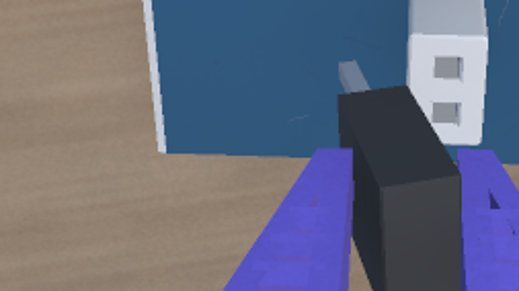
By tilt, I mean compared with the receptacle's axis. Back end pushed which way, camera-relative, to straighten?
Away from the camera.

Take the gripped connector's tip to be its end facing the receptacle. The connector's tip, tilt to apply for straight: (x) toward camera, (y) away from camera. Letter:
x

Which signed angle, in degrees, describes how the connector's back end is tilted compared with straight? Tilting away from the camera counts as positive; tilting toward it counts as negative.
-9.3°

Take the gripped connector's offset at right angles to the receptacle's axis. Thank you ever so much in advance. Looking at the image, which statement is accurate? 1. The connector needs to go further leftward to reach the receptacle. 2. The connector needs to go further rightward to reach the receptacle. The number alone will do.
2

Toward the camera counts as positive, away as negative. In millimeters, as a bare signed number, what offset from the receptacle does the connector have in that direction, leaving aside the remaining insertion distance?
1.6

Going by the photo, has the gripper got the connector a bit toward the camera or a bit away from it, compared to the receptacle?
A bit toward the camera, 1.6 mm.

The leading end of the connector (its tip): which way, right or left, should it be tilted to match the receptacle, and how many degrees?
Right, 15.7°

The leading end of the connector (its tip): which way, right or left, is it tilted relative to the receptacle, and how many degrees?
Left, 15.7°

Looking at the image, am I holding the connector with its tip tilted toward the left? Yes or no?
Yes
